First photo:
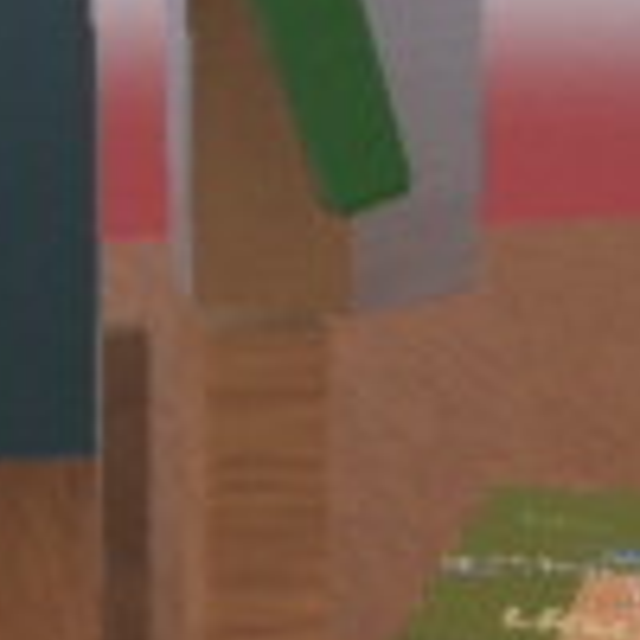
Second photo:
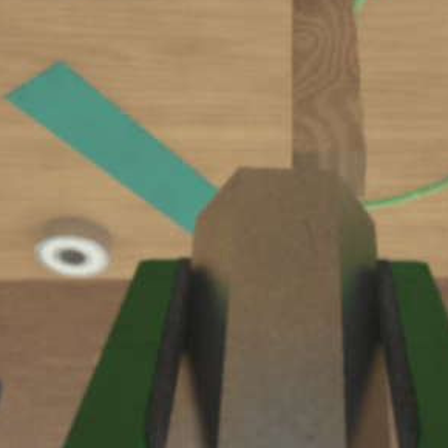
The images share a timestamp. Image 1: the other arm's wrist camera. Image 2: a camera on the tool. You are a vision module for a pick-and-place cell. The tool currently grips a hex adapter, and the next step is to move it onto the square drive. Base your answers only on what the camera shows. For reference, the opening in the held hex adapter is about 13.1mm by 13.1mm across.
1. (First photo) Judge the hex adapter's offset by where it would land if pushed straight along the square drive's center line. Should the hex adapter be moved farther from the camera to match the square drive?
Yes

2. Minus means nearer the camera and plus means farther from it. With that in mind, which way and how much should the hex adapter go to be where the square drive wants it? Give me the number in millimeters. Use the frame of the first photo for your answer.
+6.4 mm

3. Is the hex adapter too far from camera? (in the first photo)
No

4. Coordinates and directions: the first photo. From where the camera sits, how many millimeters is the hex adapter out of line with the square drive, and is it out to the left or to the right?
6.3 mm, to the right

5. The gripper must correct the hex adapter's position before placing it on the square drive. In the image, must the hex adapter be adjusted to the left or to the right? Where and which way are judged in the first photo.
To the left
